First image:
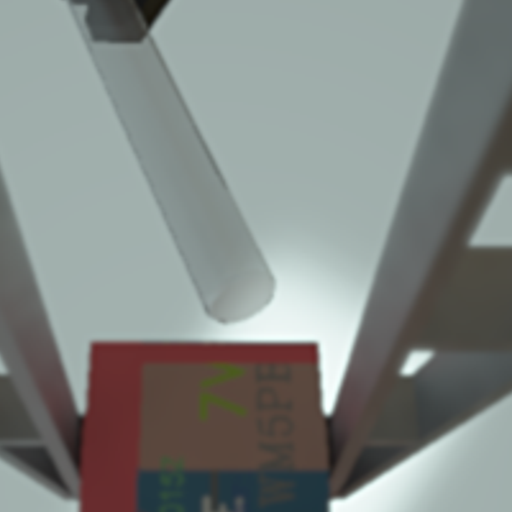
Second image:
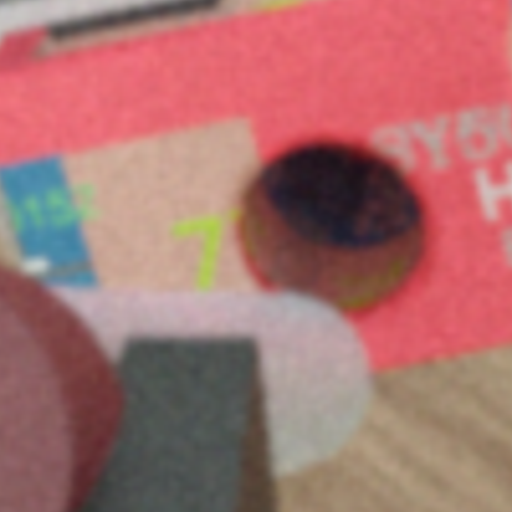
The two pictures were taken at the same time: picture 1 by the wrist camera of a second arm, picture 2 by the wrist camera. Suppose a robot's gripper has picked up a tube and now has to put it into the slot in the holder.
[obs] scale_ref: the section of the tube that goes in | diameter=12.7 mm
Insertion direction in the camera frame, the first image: [0.00, 0.91, -0.42]
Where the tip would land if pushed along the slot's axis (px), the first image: [245, 417]
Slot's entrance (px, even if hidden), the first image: [223, 423]
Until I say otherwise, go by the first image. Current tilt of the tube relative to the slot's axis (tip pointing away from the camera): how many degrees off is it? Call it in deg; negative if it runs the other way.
-1
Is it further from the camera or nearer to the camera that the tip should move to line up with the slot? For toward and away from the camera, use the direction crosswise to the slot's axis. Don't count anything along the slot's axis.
Further
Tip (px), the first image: [242, 301]
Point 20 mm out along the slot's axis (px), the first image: [221, 318]
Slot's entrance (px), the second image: [330, 236]
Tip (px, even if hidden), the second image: [286, 380]
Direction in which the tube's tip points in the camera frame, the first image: [0.34, 0.84, -0.42]
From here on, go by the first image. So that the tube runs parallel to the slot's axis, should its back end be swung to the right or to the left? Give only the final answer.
Right
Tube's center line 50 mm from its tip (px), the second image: [152, 403]
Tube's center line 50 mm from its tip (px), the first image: [148, 104]
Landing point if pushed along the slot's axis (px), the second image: [313, 281]
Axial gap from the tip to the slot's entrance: 2.2 cm
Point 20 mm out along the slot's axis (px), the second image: [306, 323]
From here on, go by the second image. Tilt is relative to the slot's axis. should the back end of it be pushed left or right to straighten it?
right
